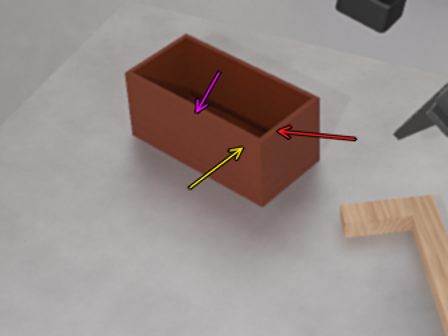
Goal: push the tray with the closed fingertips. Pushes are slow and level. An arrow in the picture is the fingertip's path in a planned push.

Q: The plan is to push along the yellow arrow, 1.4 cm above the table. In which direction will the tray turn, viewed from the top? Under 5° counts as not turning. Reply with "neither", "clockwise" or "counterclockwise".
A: counterclockwise

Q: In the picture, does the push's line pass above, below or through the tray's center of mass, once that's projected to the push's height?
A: Below it

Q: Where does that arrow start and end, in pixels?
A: From (190, 187) to (241, 148)
